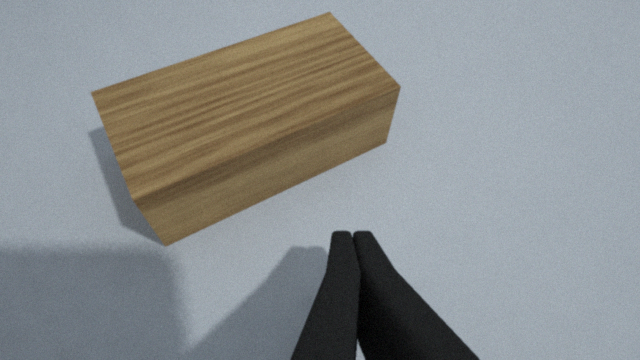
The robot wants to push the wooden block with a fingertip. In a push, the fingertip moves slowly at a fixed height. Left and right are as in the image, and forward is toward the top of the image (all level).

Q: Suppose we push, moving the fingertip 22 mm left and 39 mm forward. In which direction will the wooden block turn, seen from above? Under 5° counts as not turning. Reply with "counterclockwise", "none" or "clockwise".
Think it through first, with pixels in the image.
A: The push goes from (350, 267) to (263, 132).
In the image, it goes mostly up.
The center of mass is at (253, 120).
The push's line passes through the center of mass.
Pushing up, through the center of mass, slides it with almost no turn.
Answer: none

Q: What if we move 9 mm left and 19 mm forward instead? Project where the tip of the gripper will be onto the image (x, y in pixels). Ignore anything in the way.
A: (310, 193)
